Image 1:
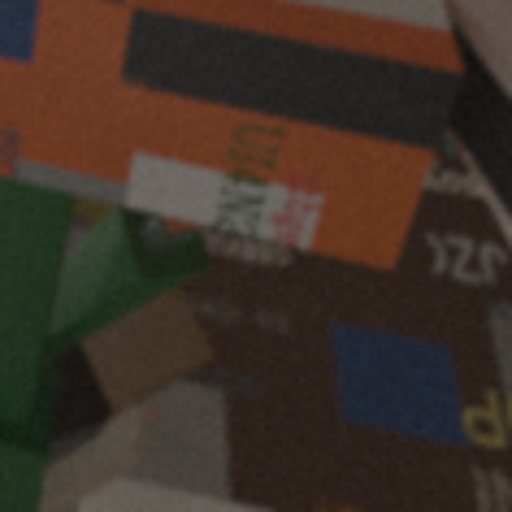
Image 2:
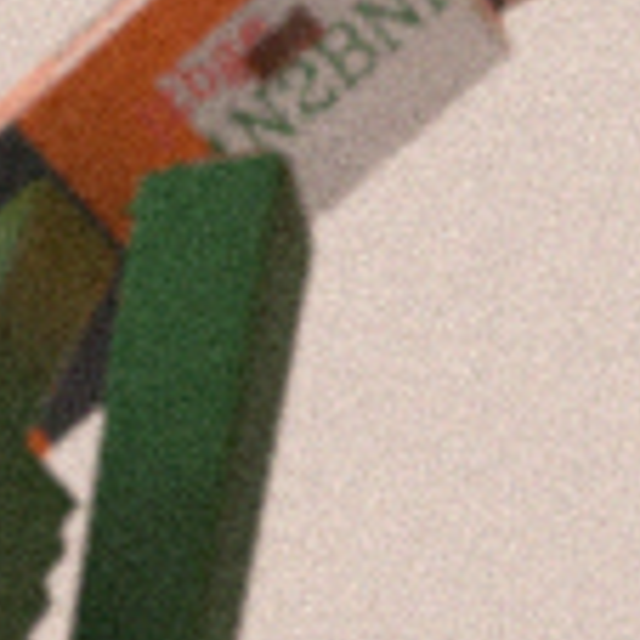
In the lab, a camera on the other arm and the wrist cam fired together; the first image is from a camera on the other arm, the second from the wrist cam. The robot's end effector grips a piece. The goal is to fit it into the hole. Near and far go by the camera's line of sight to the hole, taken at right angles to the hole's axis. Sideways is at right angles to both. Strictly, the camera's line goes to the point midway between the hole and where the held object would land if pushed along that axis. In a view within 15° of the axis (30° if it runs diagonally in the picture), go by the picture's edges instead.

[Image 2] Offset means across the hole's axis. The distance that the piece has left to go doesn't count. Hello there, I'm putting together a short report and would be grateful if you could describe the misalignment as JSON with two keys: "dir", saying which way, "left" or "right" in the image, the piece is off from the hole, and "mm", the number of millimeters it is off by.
{"dir": "left", "mm": 2.2}
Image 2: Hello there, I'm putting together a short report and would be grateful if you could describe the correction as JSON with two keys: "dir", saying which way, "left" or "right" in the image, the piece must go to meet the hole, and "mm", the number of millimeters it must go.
{"dir": "right", "mm": 2.2}
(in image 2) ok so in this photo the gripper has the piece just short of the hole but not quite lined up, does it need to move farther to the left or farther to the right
farther to the right
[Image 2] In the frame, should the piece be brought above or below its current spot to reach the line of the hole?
Above
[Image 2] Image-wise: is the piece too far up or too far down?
Too far down
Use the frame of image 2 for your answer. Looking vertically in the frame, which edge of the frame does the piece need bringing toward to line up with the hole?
The top edge
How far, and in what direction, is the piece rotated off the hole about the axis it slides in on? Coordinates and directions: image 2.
28 degrees clockwise
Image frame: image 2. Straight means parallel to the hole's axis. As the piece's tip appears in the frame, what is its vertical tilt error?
Tip tilted up
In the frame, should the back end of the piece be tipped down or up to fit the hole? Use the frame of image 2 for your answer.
up
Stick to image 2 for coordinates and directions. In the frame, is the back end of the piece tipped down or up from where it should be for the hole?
down
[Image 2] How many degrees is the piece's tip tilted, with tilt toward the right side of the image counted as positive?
3°
